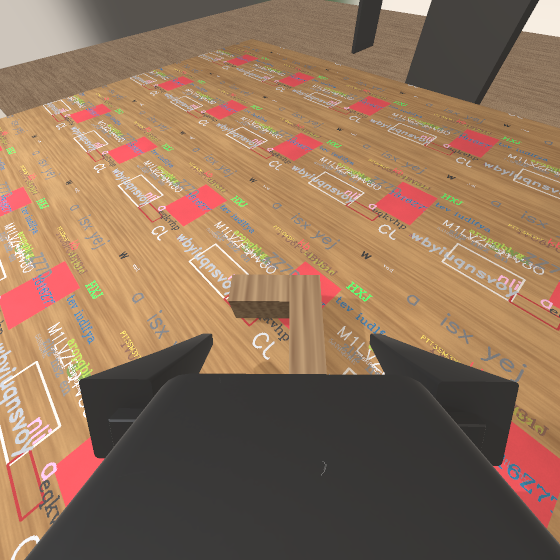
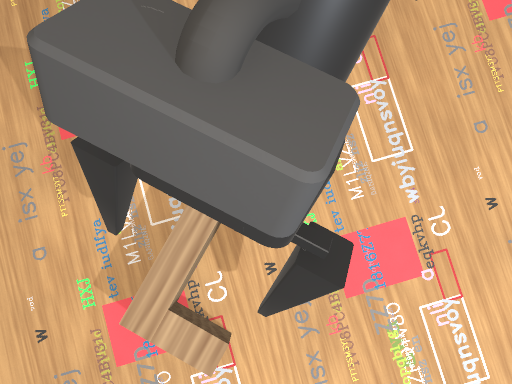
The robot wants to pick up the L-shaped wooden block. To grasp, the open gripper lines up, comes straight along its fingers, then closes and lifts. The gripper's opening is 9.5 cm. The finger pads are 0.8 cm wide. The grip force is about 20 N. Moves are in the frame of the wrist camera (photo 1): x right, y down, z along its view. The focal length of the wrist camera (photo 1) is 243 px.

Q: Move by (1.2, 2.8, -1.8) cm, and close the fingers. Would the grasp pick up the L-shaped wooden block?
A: Yes

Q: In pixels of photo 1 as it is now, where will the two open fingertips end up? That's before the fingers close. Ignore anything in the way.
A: (225, 399) and (405, 400)

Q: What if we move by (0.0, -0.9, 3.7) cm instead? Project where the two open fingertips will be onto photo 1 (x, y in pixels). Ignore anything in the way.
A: (226, 315) and (351, 315)

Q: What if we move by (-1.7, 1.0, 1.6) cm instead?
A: (194, 347) and (335, 347)
